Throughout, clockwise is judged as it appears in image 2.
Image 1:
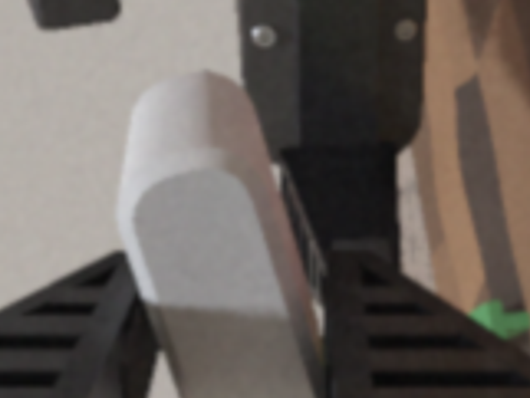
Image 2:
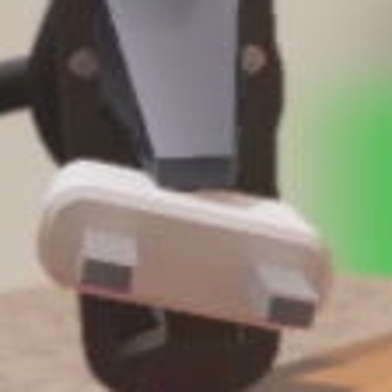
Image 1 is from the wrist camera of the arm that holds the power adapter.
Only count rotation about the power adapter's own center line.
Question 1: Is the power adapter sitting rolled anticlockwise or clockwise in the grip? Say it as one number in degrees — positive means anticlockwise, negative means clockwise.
-15
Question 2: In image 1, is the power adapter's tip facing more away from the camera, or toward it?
Away
